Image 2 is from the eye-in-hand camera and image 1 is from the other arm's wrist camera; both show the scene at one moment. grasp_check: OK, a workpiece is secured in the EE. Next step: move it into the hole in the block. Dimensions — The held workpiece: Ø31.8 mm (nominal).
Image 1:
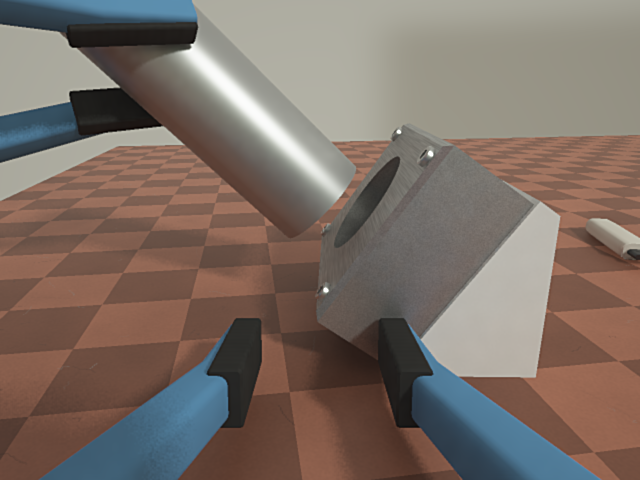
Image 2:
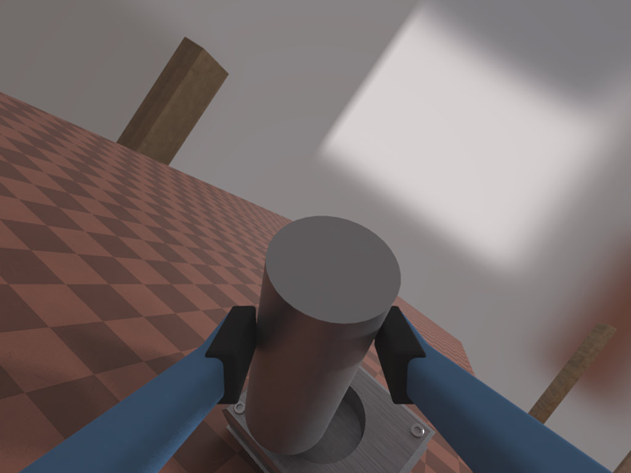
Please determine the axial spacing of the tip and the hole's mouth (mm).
10 mm

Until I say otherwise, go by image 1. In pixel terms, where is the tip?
(320, 201)

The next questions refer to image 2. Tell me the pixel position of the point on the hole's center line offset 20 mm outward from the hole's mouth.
(323, 399)

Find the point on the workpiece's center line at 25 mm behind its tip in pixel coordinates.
(297, 379)

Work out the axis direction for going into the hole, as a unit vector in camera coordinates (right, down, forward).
[0.00, 0.64, 0.77]

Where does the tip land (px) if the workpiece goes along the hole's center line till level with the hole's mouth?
(288, 417)

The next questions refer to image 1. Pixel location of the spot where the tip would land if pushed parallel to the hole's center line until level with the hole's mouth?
(346, 218)

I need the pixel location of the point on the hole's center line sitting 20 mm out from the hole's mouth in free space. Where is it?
(311, 164)

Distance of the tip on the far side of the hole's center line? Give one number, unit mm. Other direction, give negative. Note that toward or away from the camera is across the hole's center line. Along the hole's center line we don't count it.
11

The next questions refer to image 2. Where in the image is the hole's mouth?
(323, 417)

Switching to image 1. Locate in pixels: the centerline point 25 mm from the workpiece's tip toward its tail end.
(263, 147)

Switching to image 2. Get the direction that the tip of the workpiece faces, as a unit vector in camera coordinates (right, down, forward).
[-0.17, 0.68, 0.71]

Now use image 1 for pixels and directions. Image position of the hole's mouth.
(365, 202)

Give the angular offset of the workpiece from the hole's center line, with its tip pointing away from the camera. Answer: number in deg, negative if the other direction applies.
6

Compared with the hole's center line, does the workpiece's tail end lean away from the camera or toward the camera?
toward

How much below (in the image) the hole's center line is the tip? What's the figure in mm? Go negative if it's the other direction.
8

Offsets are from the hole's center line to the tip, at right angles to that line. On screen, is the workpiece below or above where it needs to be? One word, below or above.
below

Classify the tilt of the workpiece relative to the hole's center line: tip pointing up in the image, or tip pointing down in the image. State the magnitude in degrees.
down, 9°

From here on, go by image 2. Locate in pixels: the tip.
(287, 409)
